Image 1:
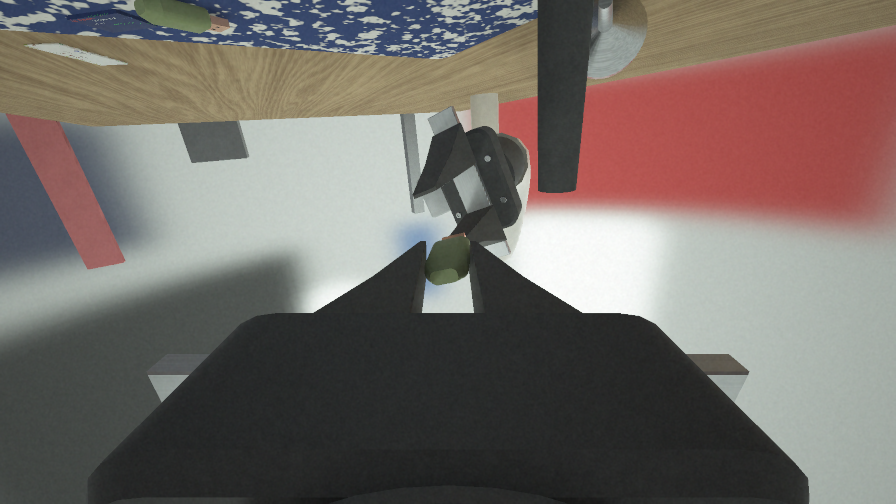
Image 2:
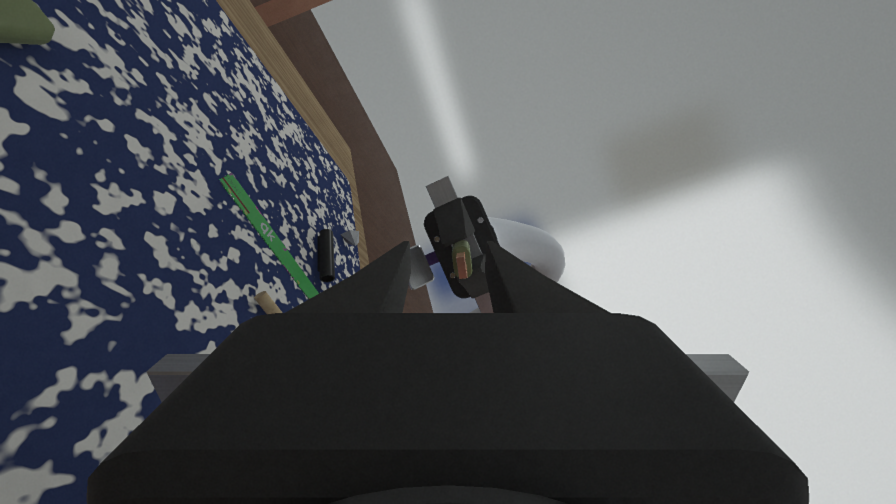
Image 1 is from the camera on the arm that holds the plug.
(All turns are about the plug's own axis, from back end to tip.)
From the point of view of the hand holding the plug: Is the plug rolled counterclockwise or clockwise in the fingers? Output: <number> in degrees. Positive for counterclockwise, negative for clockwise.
+16
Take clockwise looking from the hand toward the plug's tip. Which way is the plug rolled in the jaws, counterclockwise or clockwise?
counterclockwise
